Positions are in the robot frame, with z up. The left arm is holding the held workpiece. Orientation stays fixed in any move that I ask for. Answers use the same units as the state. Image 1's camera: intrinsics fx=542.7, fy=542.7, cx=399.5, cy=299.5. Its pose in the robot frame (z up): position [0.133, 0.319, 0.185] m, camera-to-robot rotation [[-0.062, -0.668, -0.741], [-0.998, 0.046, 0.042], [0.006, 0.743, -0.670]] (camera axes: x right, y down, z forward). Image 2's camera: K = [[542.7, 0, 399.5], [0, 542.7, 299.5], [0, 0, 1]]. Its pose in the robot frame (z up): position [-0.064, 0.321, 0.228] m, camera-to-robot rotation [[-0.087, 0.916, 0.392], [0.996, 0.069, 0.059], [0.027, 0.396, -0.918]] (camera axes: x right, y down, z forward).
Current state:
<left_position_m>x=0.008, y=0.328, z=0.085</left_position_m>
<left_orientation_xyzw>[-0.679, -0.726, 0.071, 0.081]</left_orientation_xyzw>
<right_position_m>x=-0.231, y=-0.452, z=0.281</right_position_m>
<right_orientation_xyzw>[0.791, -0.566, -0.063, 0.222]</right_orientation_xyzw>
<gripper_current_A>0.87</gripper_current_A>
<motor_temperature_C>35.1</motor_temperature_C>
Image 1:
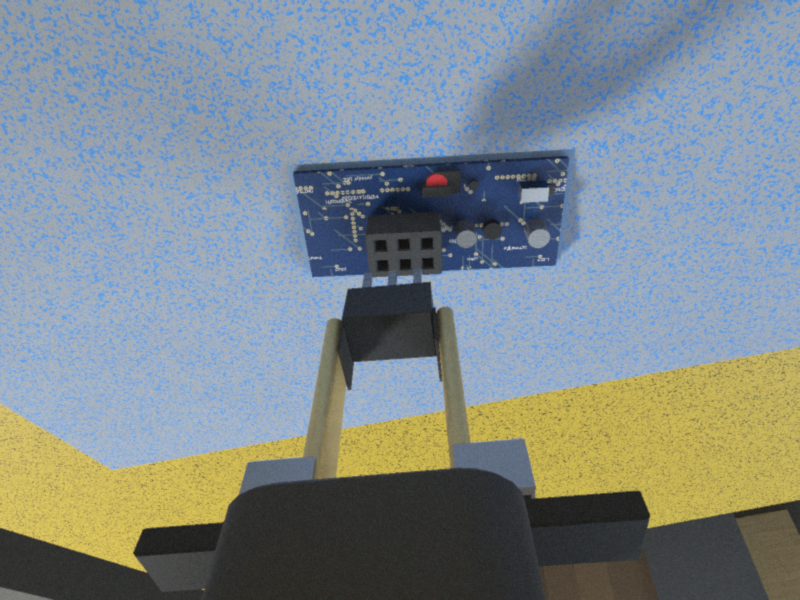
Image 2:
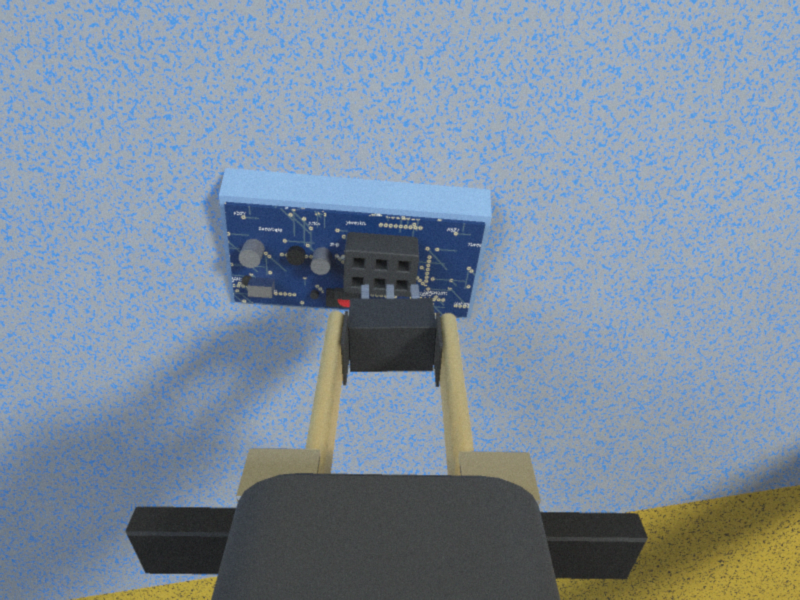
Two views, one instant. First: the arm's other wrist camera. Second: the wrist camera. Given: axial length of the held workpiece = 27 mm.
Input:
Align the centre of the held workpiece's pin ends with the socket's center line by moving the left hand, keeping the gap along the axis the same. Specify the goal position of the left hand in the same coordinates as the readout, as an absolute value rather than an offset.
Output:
x=0.009, y=0.325, z=0.085
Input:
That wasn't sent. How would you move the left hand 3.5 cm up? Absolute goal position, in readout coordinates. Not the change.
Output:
x=0.008, y=0.328, z=0.120
